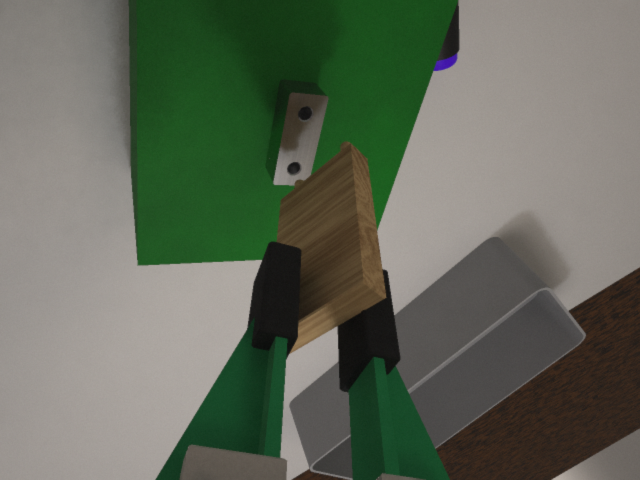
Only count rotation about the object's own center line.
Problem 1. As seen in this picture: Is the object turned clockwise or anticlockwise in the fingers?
clockwise

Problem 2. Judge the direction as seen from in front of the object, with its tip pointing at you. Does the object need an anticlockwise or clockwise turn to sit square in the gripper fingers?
clockwise
